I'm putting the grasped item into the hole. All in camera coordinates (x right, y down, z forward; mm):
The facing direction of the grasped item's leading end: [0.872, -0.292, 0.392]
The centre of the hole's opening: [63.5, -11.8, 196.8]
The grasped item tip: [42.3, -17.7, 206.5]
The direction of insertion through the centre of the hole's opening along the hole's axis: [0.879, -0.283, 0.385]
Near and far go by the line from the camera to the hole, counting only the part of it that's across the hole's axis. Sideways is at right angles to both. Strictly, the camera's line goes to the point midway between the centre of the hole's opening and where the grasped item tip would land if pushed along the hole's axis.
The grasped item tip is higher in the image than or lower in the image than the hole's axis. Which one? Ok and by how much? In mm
higher, 12 mm
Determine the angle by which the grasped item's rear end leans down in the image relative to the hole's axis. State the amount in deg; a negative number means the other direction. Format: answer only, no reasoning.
+1
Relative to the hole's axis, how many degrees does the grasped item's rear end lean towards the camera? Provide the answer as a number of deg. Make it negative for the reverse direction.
0
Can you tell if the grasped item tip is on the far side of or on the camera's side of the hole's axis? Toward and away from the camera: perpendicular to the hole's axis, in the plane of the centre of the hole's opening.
far side
